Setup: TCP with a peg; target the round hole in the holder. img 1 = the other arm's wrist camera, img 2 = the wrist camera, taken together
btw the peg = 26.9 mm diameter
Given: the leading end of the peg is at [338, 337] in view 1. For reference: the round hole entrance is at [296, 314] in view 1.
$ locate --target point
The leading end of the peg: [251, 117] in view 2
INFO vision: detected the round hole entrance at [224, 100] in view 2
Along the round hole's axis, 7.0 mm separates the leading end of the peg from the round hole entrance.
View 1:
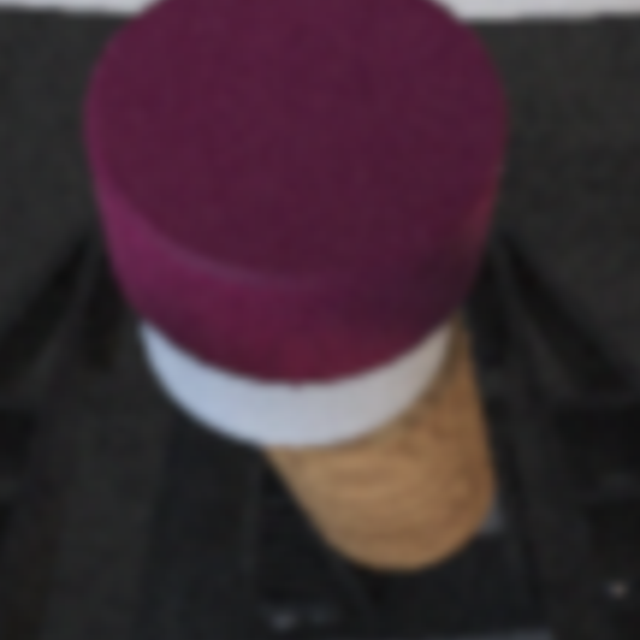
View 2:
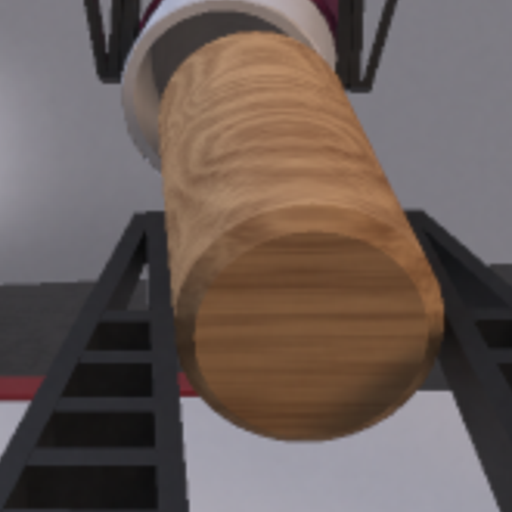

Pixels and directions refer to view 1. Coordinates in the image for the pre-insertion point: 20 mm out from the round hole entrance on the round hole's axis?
[296, 383]

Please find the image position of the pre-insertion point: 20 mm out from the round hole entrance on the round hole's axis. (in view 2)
[210, 143]

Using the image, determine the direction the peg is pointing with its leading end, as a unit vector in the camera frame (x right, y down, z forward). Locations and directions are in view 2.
[0.05, -0.33, 0.94]

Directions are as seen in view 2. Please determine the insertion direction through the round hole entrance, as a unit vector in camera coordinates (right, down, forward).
[0.22, -0.30, 0.93]

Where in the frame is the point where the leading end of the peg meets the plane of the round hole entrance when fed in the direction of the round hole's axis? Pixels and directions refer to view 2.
[255, 103]

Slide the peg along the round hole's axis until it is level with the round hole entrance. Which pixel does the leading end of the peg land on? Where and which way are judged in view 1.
[339, 311]

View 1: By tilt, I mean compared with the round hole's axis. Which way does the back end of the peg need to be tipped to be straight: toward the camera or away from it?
The back end needs to be tipped toward the camera.

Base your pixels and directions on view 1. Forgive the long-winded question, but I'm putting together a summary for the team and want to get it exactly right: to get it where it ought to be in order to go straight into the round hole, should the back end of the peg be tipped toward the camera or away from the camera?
Toward

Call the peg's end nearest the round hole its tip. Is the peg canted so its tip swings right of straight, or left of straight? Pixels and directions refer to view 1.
Left

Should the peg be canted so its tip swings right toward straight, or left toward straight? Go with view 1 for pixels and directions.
Right

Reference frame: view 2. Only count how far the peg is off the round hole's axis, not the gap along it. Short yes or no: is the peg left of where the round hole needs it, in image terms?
No

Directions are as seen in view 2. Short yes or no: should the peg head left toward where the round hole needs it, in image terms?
Yes
